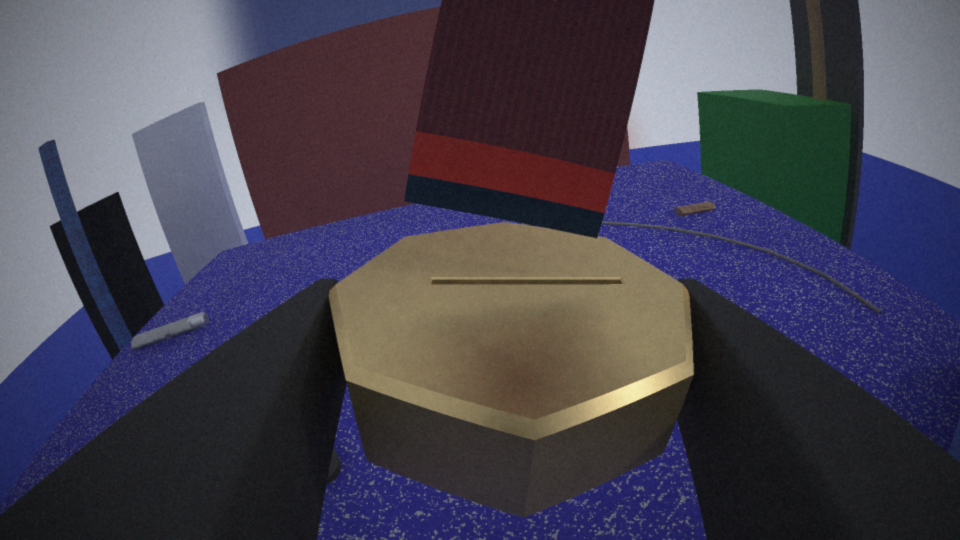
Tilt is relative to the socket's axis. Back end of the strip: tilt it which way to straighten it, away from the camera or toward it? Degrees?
Toward the camera, 6°
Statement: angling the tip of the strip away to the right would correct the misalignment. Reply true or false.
true
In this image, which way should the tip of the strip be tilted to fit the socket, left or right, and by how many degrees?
Right, 11 degrees
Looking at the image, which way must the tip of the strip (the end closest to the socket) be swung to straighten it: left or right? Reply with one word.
right
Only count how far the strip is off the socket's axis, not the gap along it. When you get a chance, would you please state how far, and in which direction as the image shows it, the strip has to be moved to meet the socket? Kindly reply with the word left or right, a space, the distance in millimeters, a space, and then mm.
right 4.1 mm
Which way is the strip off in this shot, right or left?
It's off to the left.
